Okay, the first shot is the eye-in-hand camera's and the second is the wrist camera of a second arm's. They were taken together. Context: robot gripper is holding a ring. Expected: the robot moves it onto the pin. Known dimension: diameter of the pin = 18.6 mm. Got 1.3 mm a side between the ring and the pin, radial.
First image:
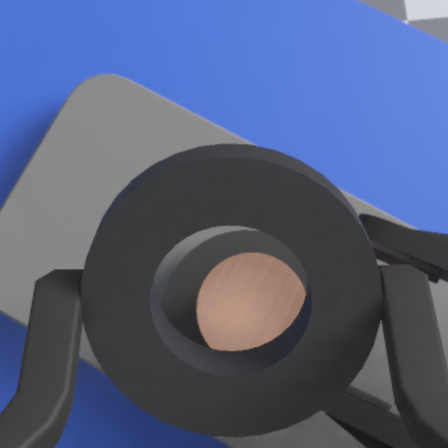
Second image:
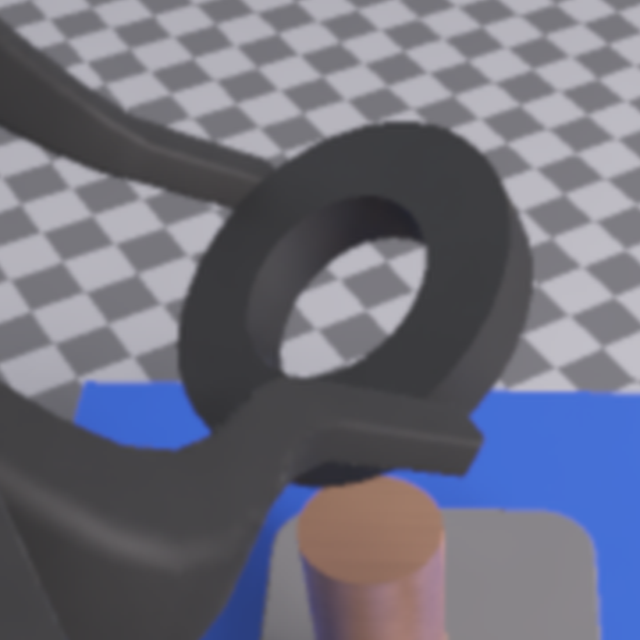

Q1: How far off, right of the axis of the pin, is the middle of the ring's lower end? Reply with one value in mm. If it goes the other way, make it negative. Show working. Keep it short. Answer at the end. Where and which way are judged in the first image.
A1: Leading end at (230, 280), pin at (252, 309)
Gap along the axis ≈ 26.8 mm
Pushed straight on, it lands at (230, 290)
Its miss has a component of 21.6 px left
Scale that way ≈ 6.0 px/mm
Offset = 21.6 / 6.0 = 3.6 mm
Answer: -3.6
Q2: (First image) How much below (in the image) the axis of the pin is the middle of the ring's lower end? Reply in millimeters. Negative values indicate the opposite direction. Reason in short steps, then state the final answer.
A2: Leading end at (230, 280), pin at (252, 309)
Gap along the axis ≈ 26.8 mm
Pushed straight on, it lands at (230, 290)
Its miss has a component of 18.4 px up in the image
Scale that way ≈ 6.17 px/mm
Offset = 18.4 / 6.17 = 3.0 mm
Answer: -3.0
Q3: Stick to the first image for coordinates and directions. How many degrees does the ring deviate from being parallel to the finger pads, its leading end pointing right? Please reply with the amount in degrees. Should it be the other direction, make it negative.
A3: 0
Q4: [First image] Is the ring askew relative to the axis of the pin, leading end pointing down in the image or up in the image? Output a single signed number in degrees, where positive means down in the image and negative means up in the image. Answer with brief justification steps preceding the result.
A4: Leading end at (230, 280)
10 mm back along its center line: (230, 314)
If it were straight, that would be at (230, 275)
The difference has a component of 38.0 px down in the image
At about 8.06 px/mm, that's 38.0 / 8.06 = 4.7 mm
Its upper end leans asin(4.7 / 10) = 28° that way, so its leading end points up in the image
Answer: -28
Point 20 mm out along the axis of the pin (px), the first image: (255, 304)
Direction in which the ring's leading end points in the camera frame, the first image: [0.02, -0.21, 0.98]
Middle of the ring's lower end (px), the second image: (364, 324)
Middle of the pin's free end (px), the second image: (370, 527)
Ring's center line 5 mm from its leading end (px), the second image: (341, 294)
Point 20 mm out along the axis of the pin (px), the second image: (358, 402)
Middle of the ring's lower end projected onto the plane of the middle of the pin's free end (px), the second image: (379, 501)
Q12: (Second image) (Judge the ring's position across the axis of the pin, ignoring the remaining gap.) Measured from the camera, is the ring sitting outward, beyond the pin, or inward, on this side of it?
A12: Outward
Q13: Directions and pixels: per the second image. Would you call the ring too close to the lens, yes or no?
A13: No
